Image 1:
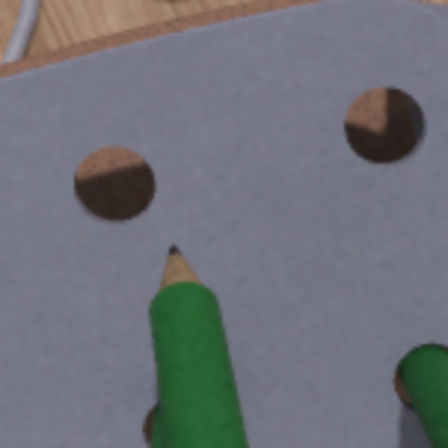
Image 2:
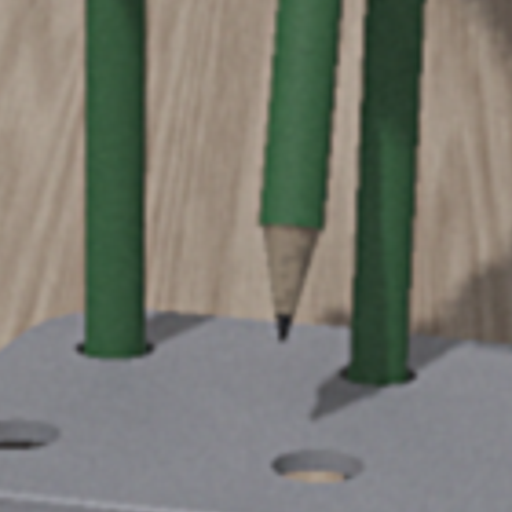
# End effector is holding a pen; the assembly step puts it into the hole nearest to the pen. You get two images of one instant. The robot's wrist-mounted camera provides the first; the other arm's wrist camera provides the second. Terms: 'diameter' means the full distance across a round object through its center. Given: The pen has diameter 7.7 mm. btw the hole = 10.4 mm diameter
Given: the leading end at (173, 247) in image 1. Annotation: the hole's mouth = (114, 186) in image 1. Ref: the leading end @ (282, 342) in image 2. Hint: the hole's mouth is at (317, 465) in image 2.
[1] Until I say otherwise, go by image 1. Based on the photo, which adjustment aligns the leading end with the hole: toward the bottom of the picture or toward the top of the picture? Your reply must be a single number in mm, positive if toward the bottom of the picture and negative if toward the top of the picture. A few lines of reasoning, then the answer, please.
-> Leading end at (173, 247), hole at (114, 186)
Gap along the axis ≈ 11.8 mm
Pushed straight in, it lands at (174, 226)
Its miss has a component of 39.4 px toward the bottom of the picture
Scale that way ≈ 7.58 px/mm
Offset = 39.4 / 7.58 = 5.2 mm
Answer: -5.2
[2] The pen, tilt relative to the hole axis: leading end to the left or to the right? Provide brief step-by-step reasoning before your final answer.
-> Leading end at (173, 247)
30 mm back along its center line: (201, 410)
If it were straight, that would be at (167, 323)
The difference has a component of 35.0 px to the right
At about 10.49 px/mm, that's 35.0 / 10.49 = 3.3 mm
Its back end leans asin(3.3 / 30) = 6° that way, so its leading end points to the left
Answer: left
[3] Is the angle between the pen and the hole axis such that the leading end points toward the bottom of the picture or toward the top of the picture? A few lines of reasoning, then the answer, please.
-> Leading end at (173, 247)
30 mm back along its center line: (201, 410)
If it were straight, that would be at (167, 323)
The difference has a component of 92.6 px toward the bottom of the picture
At about 9.8 px/mm, that's 92.6 / 9.8 = 9.4 mm
Its back end leans asin(9.4 / 30) = 18° that way, so its leading end points toward the top of the picture
Answer: up
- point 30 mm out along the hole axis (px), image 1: (95, 239)
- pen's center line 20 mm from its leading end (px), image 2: (296, 168)
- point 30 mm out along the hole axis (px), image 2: (327, 203)
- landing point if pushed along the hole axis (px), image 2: (279, 440)
